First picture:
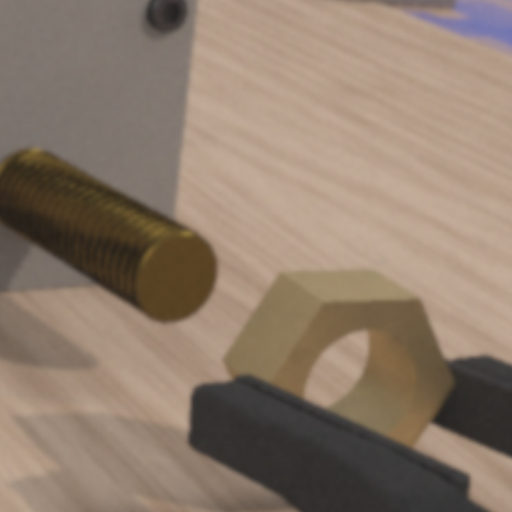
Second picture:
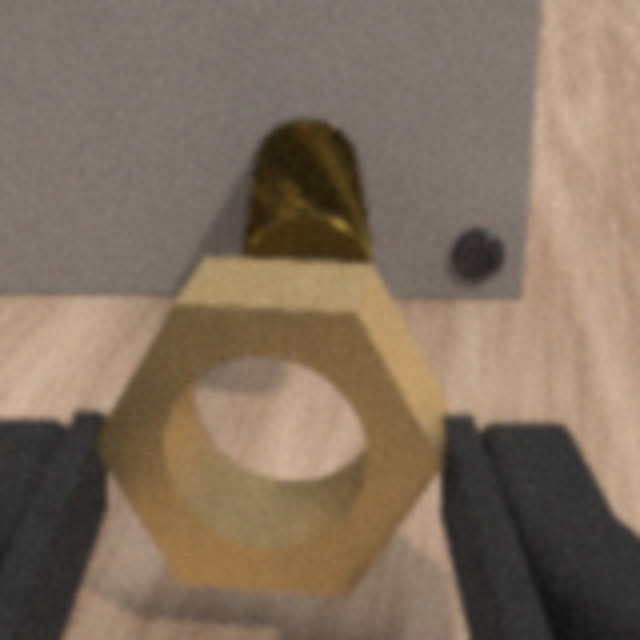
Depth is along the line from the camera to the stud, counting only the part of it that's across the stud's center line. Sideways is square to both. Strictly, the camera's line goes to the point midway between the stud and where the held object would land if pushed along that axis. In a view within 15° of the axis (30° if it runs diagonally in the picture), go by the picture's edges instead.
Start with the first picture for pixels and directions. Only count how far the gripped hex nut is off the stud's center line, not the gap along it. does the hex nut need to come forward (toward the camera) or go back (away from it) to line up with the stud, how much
back, 1.7 mm
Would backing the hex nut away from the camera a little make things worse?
No
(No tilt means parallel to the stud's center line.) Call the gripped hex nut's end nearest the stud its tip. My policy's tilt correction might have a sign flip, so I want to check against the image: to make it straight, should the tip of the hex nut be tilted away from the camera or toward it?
The tip should be tilted toward the camera.
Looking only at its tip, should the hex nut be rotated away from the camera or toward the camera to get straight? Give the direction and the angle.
Toward the camera, 6°
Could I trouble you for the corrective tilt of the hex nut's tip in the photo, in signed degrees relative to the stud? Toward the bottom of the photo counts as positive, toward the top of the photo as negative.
+4°
